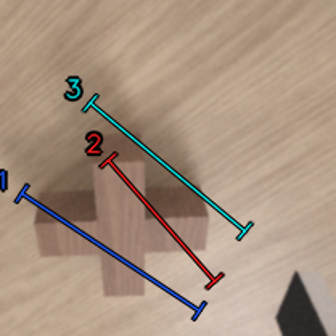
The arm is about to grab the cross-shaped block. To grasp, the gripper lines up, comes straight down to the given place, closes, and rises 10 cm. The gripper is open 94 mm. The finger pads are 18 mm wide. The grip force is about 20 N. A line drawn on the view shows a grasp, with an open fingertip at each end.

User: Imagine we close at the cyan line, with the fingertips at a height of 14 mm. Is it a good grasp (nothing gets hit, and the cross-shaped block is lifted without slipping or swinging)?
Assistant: No.
